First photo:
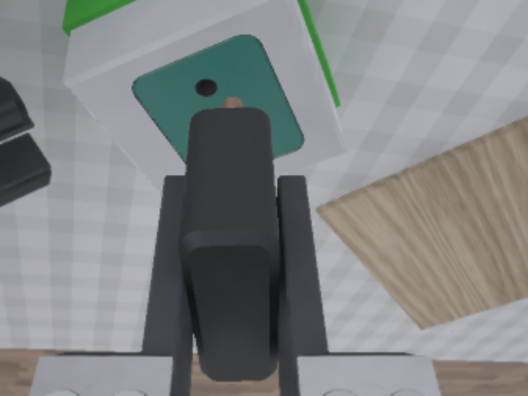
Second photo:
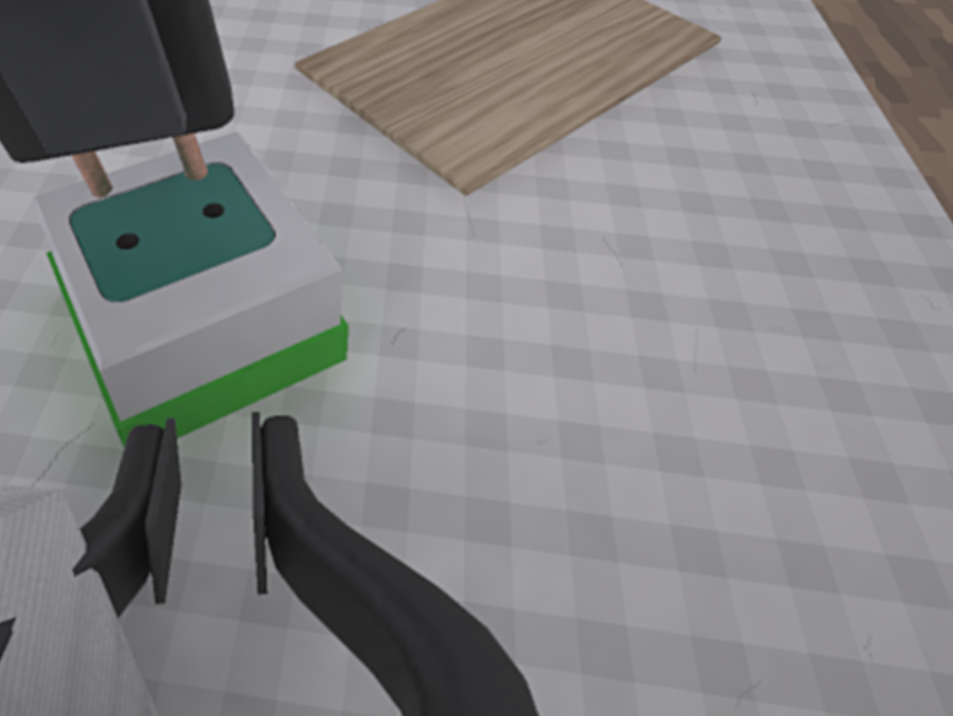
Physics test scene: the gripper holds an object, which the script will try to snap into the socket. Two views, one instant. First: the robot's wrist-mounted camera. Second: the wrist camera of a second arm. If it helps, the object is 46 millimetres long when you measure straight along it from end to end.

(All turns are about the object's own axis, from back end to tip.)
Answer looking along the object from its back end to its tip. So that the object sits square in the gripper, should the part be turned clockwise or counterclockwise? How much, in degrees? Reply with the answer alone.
3° clockwise
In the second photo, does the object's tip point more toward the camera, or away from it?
Away
